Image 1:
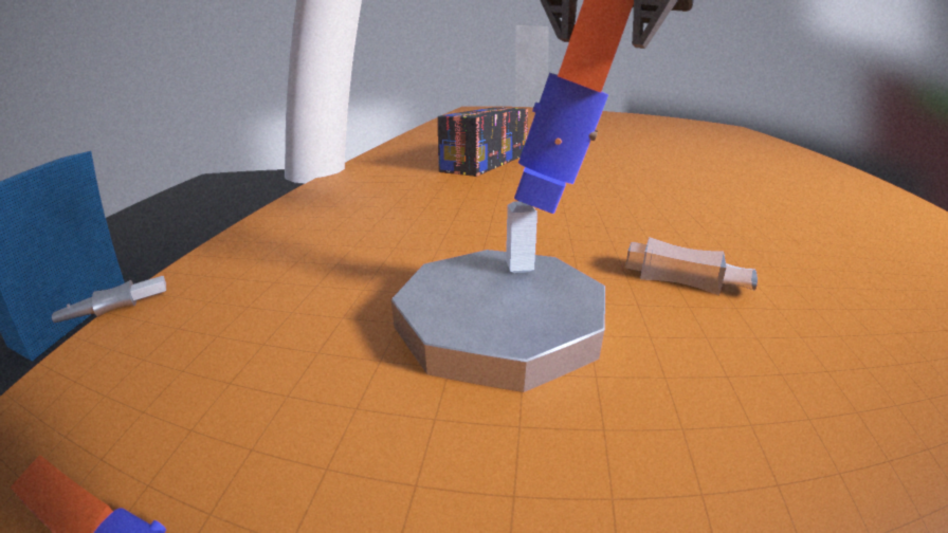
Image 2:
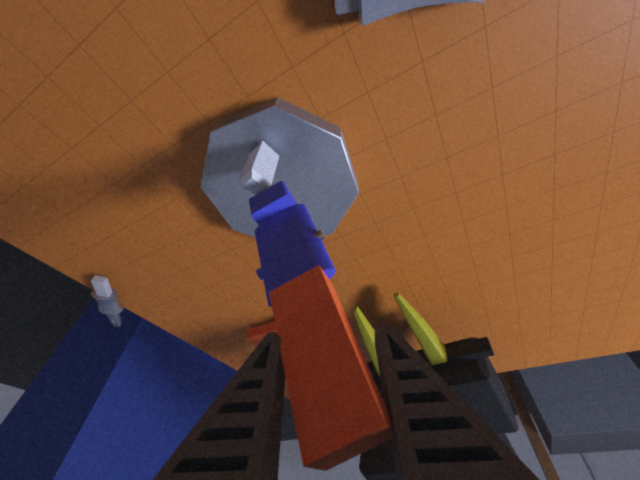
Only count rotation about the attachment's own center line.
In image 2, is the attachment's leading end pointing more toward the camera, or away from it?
Away
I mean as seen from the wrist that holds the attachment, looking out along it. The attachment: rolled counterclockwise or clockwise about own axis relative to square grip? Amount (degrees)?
Counterclockwise, 17°
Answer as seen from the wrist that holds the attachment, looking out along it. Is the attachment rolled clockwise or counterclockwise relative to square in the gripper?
Counterclockwise
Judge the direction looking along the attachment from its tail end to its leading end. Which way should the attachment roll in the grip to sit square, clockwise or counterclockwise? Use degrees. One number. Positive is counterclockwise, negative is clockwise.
-17
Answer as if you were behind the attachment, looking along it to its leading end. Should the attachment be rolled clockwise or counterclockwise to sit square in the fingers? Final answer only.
Clockwise
